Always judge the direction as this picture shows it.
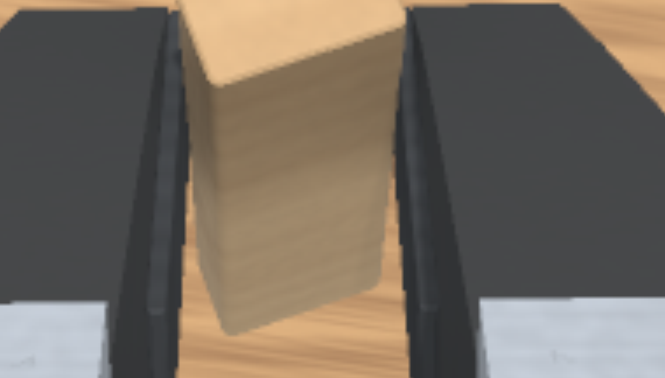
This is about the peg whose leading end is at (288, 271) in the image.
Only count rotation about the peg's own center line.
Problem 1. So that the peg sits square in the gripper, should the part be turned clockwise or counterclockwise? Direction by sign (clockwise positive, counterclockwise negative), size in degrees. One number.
19.4
